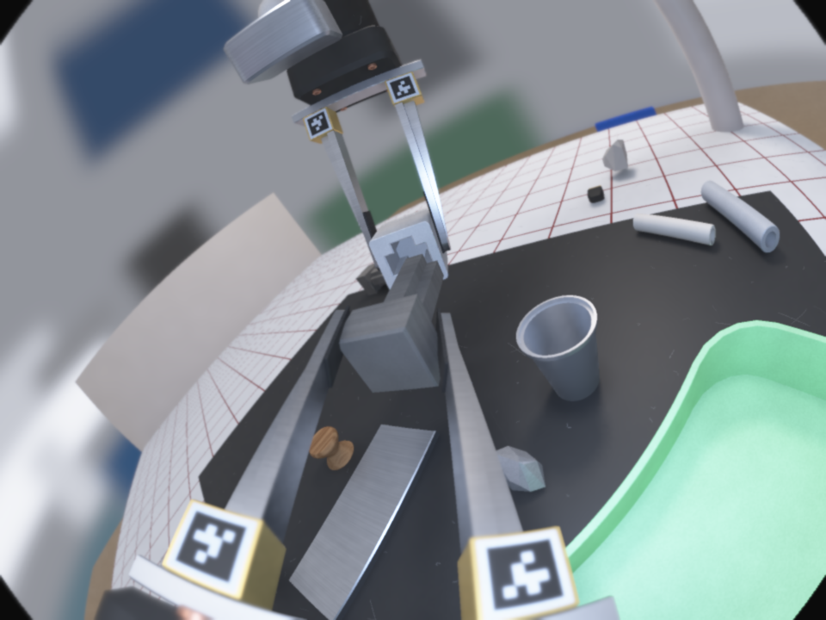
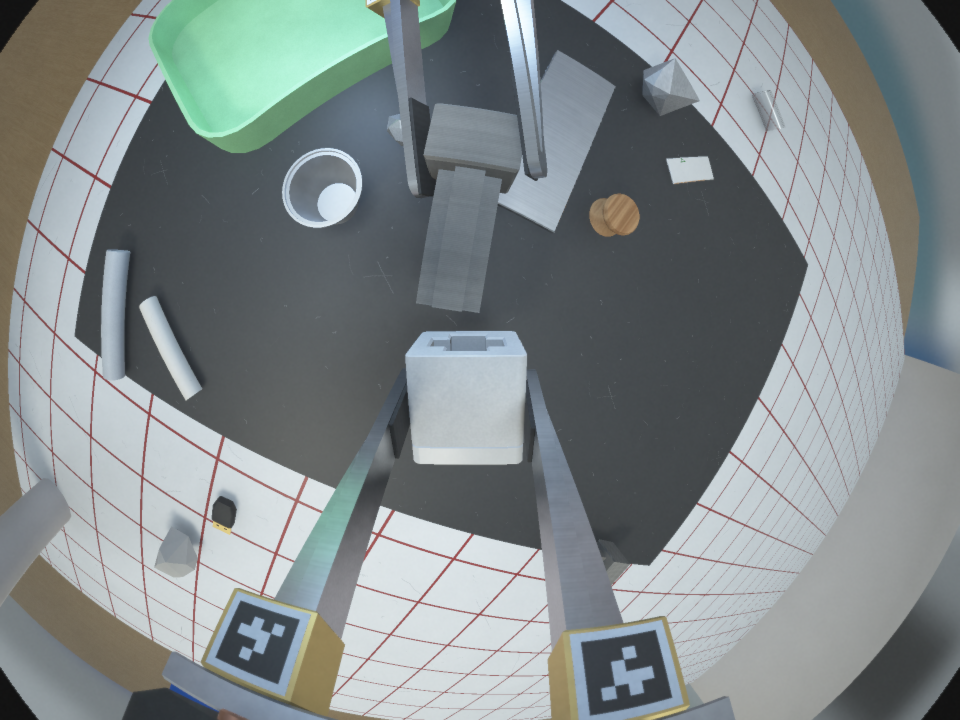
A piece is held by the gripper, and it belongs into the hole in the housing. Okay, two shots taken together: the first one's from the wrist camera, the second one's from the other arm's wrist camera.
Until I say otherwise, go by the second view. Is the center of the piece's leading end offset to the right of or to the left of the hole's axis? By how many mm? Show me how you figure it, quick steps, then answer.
Tip at [448, 306], hole at [467, 341]
Gap along the axis ≈ 10.8 mm
Pushed straight in, it lands at [448, 337]
Its miss has a component of 18.5 px left
Scale that way ≈ 2.95 px/mm
Offset = 18.5 / 2.95 = 6.3 mm
So: left, 6.3 mm
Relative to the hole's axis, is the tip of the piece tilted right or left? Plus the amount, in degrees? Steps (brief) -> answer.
Tip at [448, 306]
50 mm back along its center line: [472, 166]
If it were straight, that would be at [447, 162]
The difference has a component of 25.2 px right
At about 2.95 px/mm, that's 25.2 / 2.95 = 8.5 mm
Its rear end leans asin(8.5 / 50) = 10° that way, so its tip points left
So: left, 10 degrees
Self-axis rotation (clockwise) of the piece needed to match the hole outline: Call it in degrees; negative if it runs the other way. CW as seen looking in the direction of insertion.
+2
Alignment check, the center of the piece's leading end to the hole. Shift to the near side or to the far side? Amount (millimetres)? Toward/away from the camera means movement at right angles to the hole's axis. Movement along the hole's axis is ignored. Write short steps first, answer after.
The second view: tip at [448, 306], hole at [467, 341]
The first view: tip at [422, 273], hole at [408, 259]
Let g be the gap along the axis, d the offset away from the second view's camera, and s the offset to the right in the second view
s ≈ -6.3 mm
In the second view it looks 11.9 mm out along the axis: 0.97 g + 0.22 d + 0.01 s = 11.9
In the first view it looks 8.7 mm across the axis (right is positive): 0.64 d - 0.77 s = 8.7
Solving: g = 11.0 mm, d = 6.0 mm
So: near side, 6.0 mm
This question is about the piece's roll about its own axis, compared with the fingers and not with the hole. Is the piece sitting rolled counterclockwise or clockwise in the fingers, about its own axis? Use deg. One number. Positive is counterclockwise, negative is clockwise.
+26
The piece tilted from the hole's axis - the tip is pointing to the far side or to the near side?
near side
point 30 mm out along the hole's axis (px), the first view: [402, 283]
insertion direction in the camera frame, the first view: [0.09, -0.51, 0.85]
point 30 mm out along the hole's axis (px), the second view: [466, 249]
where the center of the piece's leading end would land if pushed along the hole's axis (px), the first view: [423, 265]
